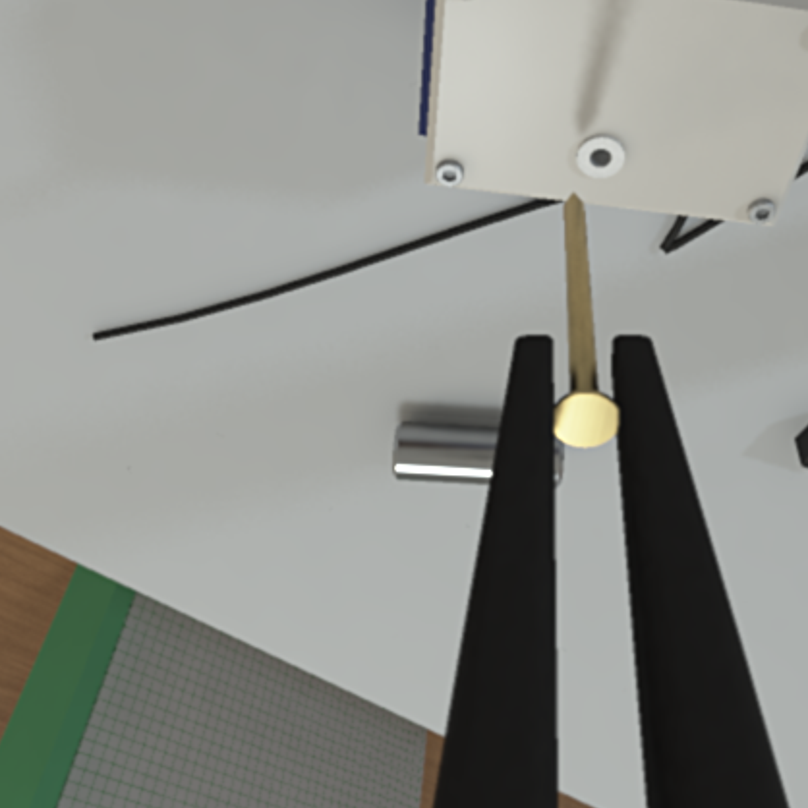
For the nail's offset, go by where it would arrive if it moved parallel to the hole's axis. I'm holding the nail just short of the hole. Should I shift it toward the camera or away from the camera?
I should shift it toward the camera.

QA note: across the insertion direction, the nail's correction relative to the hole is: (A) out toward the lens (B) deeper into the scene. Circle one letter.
A

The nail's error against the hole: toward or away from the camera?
Away

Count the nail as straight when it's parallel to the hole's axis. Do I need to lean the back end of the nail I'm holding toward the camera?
No.

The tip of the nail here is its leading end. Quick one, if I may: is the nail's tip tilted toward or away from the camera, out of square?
Away

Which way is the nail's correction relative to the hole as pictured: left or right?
Right
